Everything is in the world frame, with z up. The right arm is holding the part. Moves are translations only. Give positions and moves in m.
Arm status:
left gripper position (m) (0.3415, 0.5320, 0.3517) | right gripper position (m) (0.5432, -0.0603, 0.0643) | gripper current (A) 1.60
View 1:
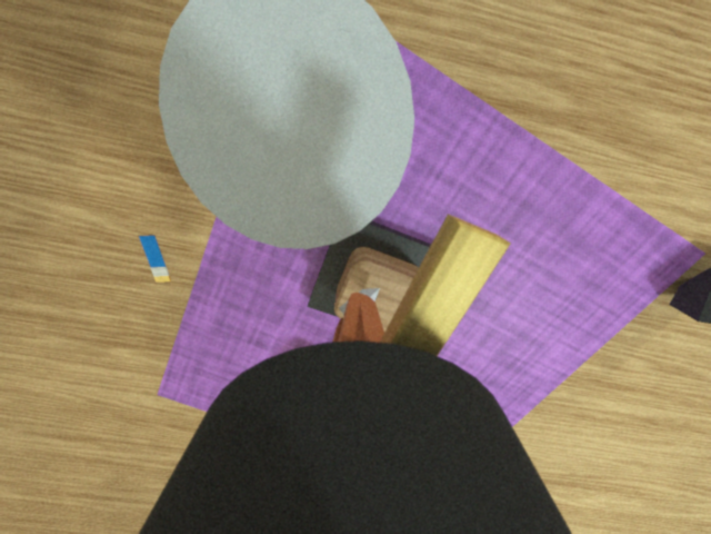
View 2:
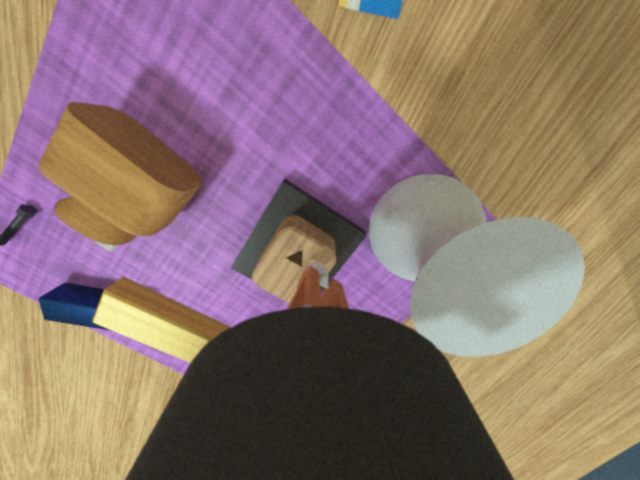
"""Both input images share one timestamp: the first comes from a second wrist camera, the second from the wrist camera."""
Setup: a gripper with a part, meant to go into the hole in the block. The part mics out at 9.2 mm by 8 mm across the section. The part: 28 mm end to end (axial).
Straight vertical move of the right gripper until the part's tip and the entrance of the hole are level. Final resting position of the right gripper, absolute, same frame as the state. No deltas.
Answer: (0.5432, -0.0603, 0.0585)
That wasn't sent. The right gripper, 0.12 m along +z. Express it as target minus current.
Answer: (0.0000, 0.0000, 0.1200)
